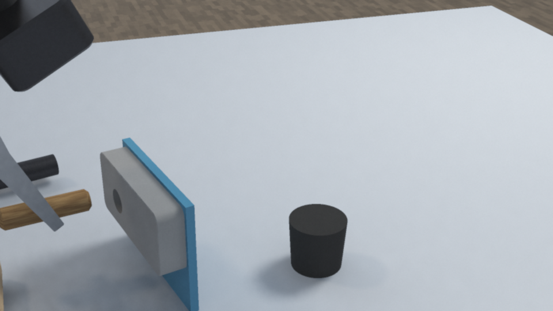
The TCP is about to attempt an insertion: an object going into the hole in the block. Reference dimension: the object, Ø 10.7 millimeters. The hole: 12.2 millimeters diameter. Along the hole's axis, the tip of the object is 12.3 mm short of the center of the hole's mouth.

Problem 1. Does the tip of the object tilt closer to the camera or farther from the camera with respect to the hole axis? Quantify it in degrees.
6 degrees closer

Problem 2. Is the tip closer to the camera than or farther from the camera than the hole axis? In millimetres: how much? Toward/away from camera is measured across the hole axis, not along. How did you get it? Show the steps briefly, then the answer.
Tip at (89, 199), hole at (117, 201)
Gap along the axis ≈ 12.3 mm
Pushed straight in, it lands at (114, 192)
Its miss has a component of 0.5 px farther from the camera
Scale that way ≈ 0.55 px/mm
Offset = 0.5 / 0.55 = 0.9 mm
So: 0.9 mm farther
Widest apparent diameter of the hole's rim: 25 px
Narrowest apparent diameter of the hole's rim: 7 px
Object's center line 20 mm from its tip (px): (46, 209)
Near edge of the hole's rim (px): (120, 200)
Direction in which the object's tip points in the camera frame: [0.91, -0.21, 0.36]
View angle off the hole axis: 75 degrees
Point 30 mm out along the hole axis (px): (55, 217)
